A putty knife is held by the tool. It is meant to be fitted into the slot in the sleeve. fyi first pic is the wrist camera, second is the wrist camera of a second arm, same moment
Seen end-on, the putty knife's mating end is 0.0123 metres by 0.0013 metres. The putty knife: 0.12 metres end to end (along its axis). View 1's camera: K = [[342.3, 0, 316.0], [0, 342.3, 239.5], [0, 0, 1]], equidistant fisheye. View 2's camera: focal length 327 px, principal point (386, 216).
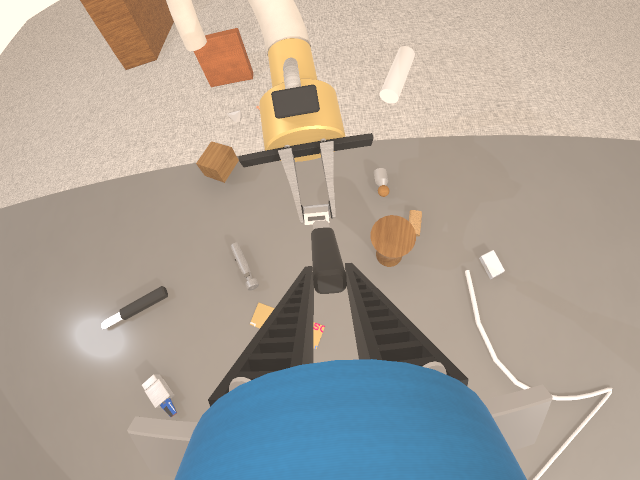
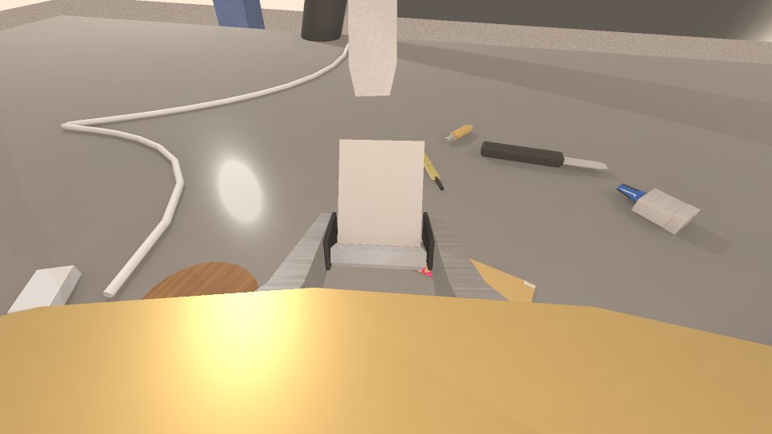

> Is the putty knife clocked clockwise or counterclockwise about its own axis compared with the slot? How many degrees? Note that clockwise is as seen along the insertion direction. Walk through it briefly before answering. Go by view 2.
Across its tip, its midline runs from (355, 96) to (389, 95)
Matched to the slot, that would run from (355, 96) to (389, 95)
So it's rolled about 0°
Answer: 0°
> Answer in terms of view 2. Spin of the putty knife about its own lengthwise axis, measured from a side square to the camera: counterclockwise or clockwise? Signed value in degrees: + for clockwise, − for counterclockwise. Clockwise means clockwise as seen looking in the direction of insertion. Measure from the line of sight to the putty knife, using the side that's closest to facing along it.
+7
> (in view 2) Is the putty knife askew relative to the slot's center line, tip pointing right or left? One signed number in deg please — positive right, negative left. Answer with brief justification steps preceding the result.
Tip at (372, 96)
10 mm back along its center line: (372, 56)
If it were straight, that would be at (373, 56)
The difference has a component of 1.1 px left
At about 3.93 px/mm, that's 1.1 / 3.93 = 0.3 mm
Its tail end leans asin(0.3 / 10) = 2° that way, so its tip points right
Answer: +2
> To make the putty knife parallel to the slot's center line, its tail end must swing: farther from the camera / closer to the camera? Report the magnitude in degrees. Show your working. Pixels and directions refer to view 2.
Tip at (372, 96)
10 mm back along its center line: (372, 56)
If it were straight, that would be at (373, 56)
The difference has a component of 0.6 px farther from the camera
At about 1.64 px/mm, that's 0.6 / 1.64 = 0.4 mm
Its tail end leans asin(0.4 / 10) = 2° that way, so its tip points closer to the camera
Answer: Closer, 2°
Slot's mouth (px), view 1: (316, 218)
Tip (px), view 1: (320, 221)
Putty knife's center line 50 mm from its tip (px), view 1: (323, 239)
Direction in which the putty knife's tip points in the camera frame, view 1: [-0.03, -0.30, 0.95]
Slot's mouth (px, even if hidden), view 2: (383, 143)
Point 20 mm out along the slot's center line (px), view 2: (385, 63)
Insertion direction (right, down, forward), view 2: [-0.03, 1.00, 0.07]
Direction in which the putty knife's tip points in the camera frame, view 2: [0.00, 1.00, 0.03]
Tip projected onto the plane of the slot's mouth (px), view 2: (371, 143)
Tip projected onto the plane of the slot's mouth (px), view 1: (320, 218)
